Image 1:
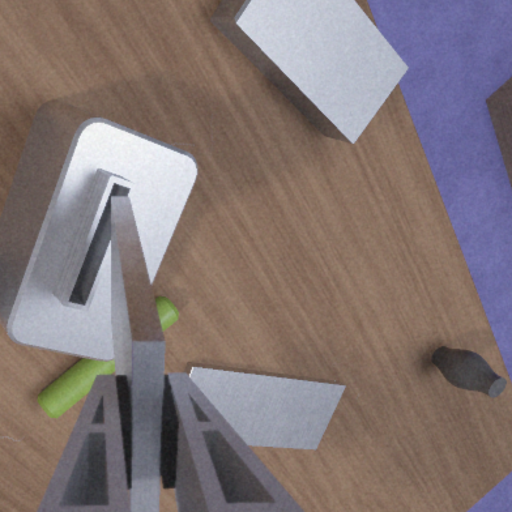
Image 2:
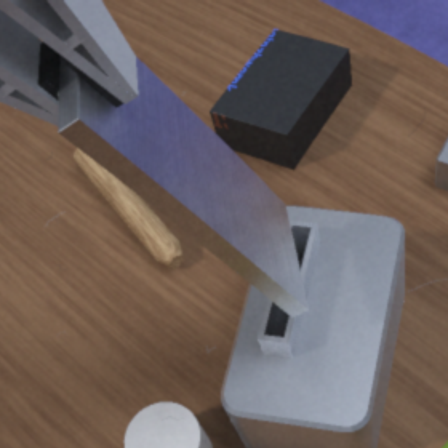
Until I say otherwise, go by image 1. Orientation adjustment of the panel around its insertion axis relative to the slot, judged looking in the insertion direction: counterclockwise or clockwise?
clockwise
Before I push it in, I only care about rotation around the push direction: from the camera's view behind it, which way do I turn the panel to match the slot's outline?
Clockwise
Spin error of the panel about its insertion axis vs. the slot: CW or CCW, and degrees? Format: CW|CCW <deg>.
CCW 22.9
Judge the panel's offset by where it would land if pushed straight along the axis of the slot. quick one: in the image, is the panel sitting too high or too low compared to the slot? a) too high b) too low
b
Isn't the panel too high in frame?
No
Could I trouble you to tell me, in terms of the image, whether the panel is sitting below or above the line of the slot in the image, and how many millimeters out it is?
Below, 0.9 mm
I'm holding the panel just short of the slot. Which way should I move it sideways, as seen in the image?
Left.
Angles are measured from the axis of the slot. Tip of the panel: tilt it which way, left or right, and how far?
21.1° to the left
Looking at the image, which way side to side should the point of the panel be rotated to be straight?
Left
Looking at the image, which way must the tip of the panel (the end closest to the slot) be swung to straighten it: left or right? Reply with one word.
left
